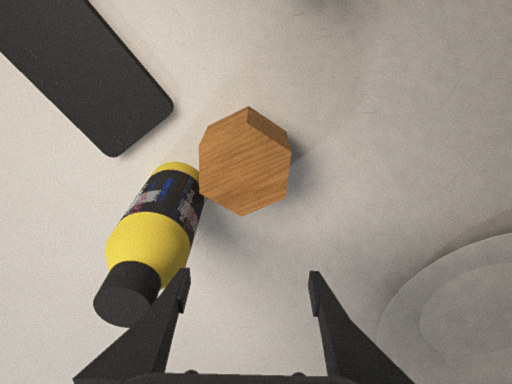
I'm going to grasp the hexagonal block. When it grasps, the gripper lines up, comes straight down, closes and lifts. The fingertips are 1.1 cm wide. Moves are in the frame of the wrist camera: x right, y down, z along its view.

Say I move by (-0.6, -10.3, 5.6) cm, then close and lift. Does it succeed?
No

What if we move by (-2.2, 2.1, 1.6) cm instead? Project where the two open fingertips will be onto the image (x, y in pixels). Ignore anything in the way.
(158, 303) and (266, 305)

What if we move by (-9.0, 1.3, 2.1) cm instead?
(48, 287) and (153, 290)

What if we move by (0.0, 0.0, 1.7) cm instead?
(196, 267) and (303, 270)

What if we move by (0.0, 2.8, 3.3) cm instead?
(201, 306) and (300, 308)
